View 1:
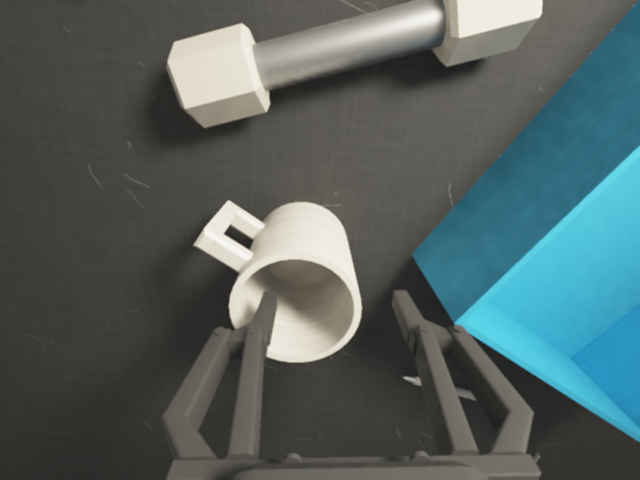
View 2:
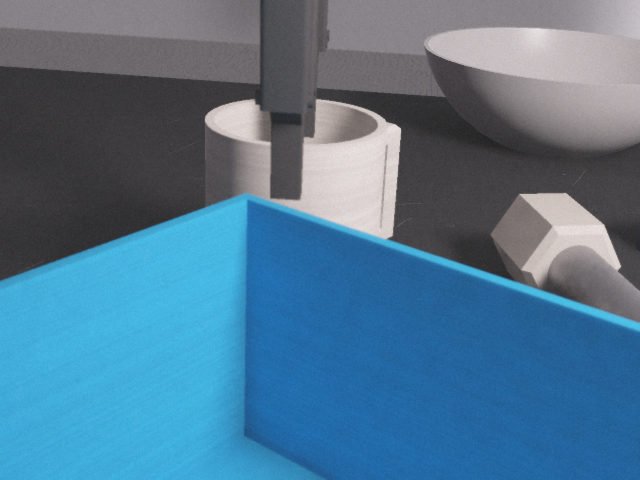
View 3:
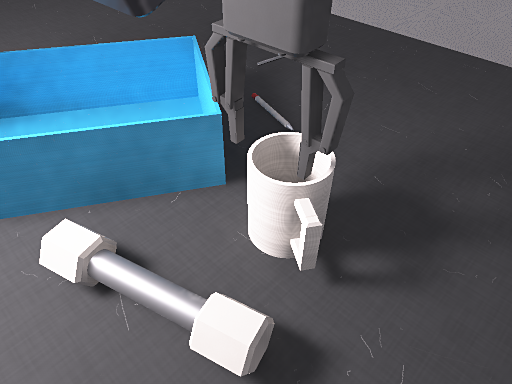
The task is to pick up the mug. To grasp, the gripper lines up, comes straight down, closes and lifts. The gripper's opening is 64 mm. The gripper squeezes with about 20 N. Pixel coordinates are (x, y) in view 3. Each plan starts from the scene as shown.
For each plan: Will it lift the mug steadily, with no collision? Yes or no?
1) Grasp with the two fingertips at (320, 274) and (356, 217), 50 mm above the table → No
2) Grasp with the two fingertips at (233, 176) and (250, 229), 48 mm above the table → No
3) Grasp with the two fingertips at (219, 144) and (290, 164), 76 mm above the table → Yes
